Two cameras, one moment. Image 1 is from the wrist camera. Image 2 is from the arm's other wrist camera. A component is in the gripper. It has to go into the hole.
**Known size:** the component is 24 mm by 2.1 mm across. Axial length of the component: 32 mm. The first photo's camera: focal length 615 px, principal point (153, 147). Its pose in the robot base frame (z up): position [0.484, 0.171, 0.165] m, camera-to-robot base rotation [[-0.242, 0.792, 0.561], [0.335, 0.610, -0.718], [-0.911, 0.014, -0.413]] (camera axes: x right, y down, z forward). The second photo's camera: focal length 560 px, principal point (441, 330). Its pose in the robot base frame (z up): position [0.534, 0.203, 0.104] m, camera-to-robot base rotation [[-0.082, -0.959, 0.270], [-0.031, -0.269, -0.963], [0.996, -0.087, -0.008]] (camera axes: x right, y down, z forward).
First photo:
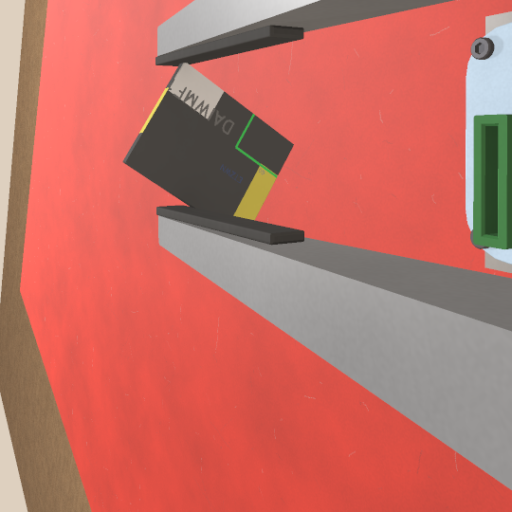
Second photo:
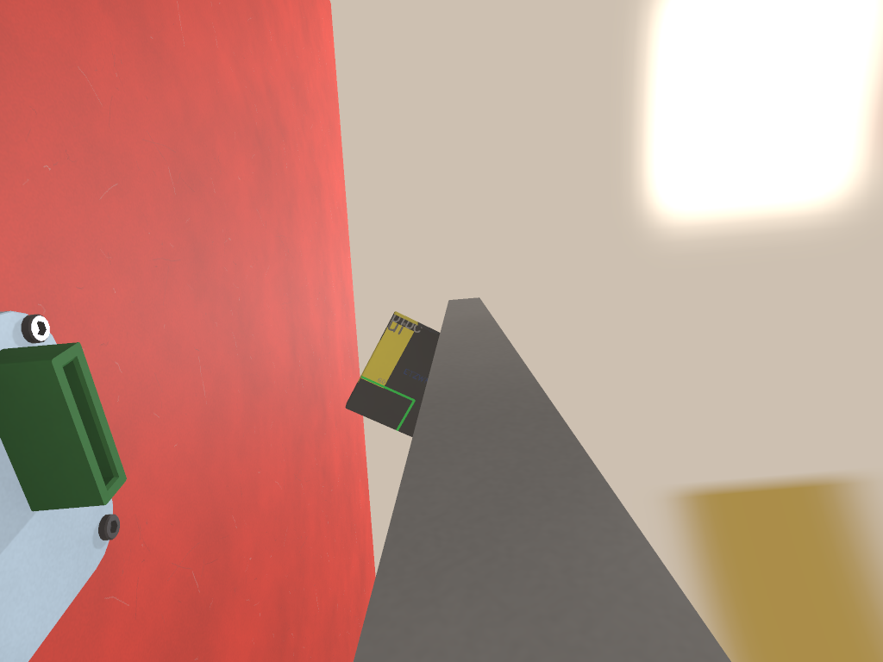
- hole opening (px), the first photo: (489, 181)
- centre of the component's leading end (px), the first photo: (267, 191)
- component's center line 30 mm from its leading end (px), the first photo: (161, 116)
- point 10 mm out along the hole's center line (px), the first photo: (458, 182)
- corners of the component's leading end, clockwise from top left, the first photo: (288, 144), (294, 144), (244, 240), (239, 239)
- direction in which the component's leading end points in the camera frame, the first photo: [0.77, 0.53, 0.35]
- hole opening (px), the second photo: (92, 425)
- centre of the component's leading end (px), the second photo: (369, 360)
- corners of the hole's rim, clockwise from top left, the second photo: (65, 367), (76, 360), (116, 476), (108, 486)
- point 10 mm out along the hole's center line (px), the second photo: (146, 420)
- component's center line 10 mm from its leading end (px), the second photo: (411, 380)
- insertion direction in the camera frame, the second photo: [-1.00, 0.09, 0.01]
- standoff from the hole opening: 50 mm
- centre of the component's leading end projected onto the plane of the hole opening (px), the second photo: (131, 381)
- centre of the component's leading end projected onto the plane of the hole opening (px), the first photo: (433, 182)
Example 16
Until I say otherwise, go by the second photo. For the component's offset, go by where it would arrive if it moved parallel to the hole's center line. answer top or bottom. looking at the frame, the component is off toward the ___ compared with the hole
top
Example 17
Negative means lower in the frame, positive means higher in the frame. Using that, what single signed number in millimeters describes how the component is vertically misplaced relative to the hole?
+8 mm
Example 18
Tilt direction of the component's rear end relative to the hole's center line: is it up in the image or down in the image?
down
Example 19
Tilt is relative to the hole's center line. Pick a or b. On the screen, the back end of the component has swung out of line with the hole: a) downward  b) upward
a
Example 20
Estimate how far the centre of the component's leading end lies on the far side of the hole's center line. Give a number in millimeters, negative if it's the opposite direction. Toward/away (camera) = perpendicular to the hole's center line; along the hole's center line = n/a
13
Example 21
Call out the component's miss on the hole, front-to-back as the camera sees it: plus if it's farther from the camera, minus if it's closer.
+13 mm
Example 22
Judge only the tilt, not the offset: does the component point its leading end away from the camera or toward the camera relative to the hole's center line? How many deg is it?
toward, 16°
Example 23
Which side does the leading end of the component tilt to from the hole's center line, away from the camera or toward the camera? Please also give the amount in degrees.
toward, 16°
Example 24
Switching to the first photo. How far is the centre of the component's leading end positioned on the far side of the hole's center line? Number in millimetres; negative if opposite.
16
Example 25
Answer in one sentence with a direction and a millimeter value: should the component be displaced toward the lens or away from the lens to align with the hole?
It should be displaced 16 mm toward the lens.
